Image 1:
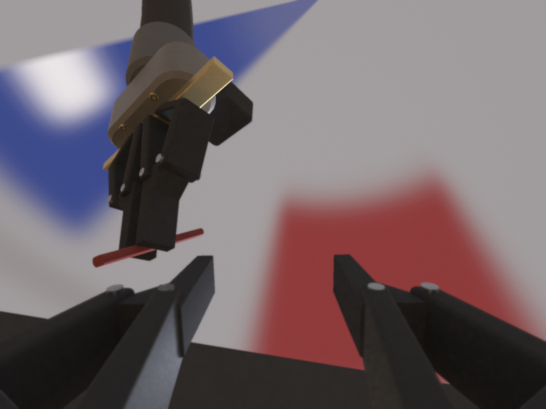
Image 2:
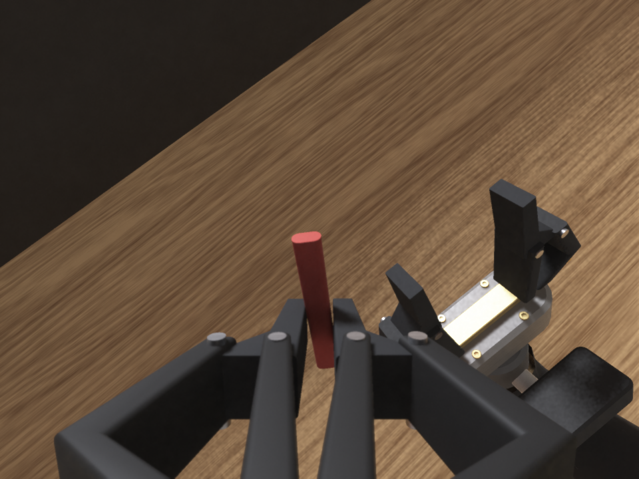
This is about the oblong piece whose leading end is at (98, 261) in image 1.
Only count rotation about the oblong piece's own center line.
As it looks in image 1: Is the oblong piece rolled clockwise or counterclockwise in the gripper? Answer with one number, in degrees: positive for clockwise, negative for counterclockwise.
+4
